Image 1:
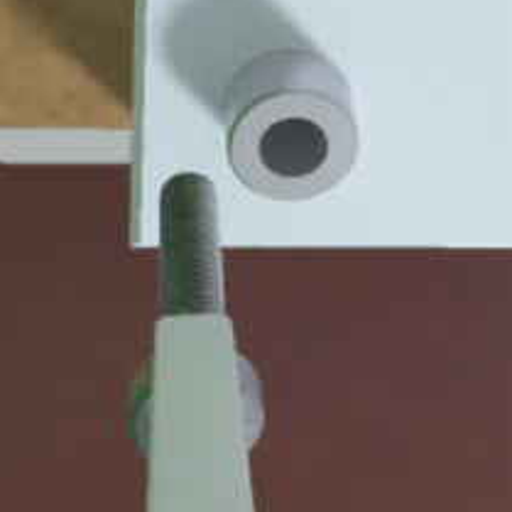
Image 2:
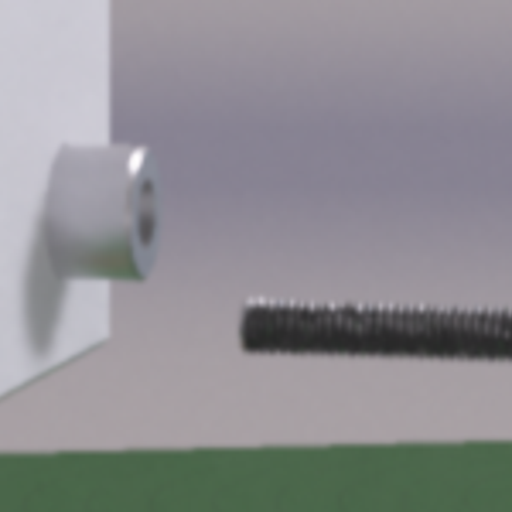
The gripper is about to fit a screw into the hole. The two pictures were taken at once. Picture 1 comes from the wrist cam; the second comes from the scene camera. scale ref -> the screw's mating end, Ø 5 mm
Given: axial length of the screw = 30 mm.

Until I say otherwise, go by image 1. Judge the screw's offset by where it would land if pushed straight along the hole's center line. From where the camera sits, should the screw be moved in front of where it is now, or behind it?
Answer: behind
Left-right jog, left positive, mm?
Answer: -9.5 mm
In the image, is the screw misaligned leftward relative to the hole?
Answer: Yes
